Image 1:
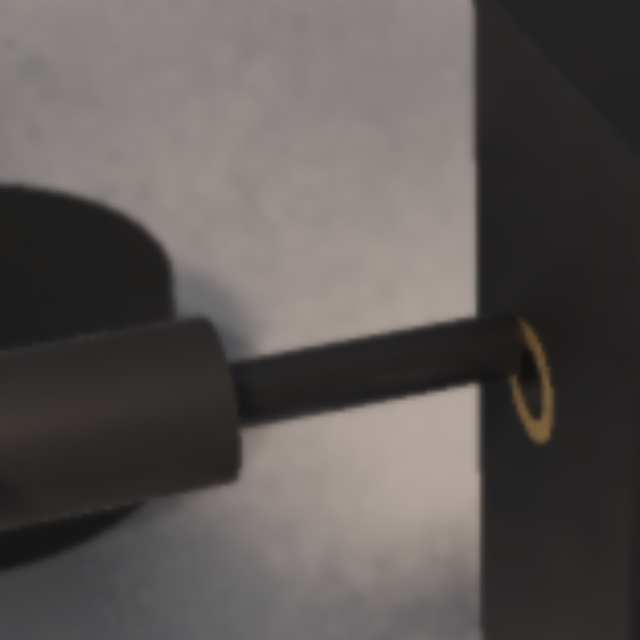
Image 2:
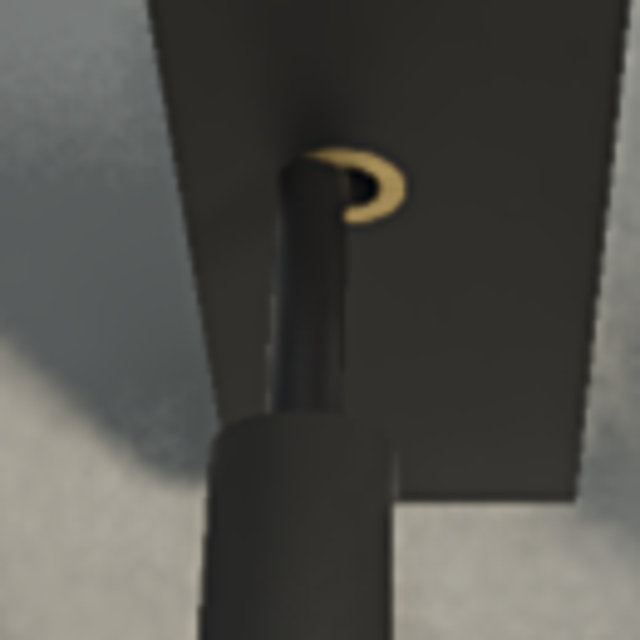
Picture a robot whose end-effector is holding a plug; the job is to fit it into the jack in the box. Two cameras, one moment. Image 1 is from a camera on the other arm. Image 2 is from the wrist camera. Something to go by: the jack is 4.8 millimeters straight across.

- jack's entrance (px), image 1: (530, 381)
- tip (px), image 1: (519, 341)
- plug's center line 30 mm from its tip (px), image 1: (3, 440)
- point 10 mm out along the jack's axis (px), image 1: (366, 413)
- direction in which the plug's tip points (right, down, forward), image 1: [0.92, -0.16, 0.36]
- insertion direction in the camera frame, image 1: [0.92, -0.16, 0.36]
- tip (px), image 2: (313, 169)
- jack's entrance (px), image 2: (340, 187)
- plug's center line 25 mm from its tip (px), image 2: (297, 580)
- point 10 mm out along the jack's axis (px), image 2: (335, 338)
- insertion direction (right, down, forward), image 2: [0.00, -0.82, 0.58]
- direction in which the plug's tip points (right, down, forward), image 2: [0.00, -0.82, 0.58]
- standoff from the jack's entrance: 0 mm
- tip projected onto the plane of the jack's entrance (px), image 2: (314, 167)
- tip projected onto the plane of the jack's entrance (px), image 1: (521, 341)
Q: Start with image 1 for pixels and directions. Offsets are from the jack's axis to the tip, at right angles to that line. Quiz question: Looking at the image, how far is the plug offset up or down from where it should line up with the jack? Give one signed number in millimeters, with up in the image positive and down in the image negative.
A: +2 mm
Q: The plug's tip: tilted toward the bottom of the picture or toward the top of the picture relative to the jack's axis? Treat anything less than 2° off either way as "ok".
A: ok
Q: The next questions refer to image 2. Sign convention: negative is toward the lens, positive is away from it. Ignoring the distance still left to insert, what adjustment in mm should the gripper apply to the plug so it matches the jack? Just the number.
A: 2
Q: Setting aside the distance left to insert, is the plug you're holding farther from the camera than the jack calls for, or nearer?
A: Nearer
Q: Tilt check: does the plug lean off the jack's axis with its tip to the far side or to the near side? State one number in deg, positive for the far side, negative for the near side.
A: 0.0
